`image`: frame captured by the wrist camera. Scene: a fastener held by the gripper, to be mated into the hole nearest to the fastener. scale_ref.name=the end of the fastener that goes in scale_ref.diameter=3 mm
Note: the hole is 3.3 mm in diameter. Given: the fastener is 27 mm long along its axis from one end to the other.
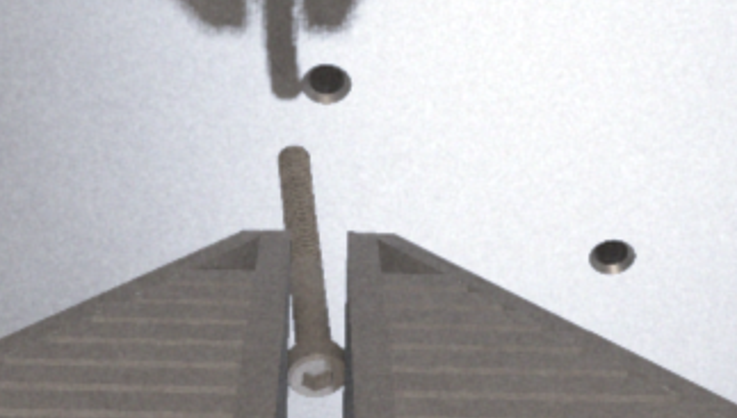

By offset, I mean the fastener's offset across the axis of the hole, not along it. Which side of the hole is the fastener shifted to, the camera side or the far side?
The far side, 4.1 mm.
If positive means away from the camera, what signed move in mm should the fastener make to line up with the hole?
-4.1 mm
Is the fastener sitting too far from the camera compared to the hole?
Yes
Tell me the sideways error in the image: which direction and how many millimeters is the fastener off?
Left, 2.8 mm
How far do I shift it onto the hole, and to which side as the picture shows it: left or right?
2.8 mm to the right
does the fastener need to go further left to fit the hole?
no
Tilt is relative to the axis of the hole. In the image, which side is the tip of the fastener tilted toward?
Left
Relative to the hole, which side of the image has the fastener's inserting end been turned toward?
Left
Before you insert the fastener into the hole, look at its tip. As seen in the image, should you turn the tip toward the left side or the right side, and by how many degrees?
The right side, 5.4 degrees
